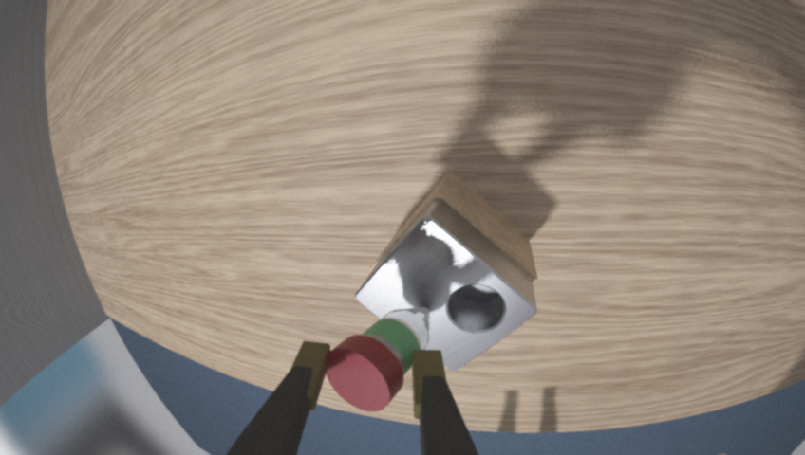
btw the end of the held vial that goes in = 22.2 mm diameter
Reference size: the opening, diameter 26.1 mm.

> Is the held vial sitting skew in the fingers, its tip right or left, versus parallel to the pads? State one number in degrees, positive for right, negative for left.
28

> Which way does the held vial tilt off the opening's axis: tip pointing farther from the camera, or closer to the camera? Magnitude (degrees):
farther, 6°

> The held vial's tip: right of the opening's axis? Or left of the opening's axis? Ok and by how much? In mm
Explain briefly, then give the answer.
Tip at [424, 312], opening at [475, 310]
Gap along the axis ≈ 1.9 mm
Pushed straight in, it lands at [425, 310]
Its miss has a component of 49.2 px left
Scale that way ≈ 2.16 px/mm
Offset = 49.2 / 2.16 = 22.8 mm
Answer: left, 22.8 mm

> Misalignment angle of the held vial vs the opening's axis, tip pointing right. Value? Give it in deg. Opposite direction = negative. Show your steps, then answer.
Tip at [424, 312]
50 mm back along its center line: [363, 373]
If it were straight, that would be at [393, 395]
The difference has a component of 33.7 px left
At about 2.88 px/mm, that's 33.7 / 2.88 = 11.7 mm
Its tail end leans asin(11.7 / 50) = 14° that way, so its tip points right
Answer: 14

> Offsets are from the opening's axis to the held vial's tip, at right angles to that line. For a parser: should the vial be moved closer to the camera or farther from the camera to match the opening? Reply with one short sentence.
It should be moved closer to the camera.

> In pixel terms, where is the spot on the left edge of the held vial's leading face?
[419, 310]

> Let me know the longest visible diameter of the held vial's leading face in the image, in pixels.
12 px

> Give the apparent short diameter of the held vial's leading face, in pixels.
9 px

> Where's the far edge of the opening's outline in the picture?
[469, 331]

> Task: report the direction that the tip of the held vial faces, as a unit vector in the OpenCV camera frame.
[0.47, -0.21, 0.86]

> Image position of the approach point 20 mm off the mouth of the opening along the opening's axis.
[472, 338]

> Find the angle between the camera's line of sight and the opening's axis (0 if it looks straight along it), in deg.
36°
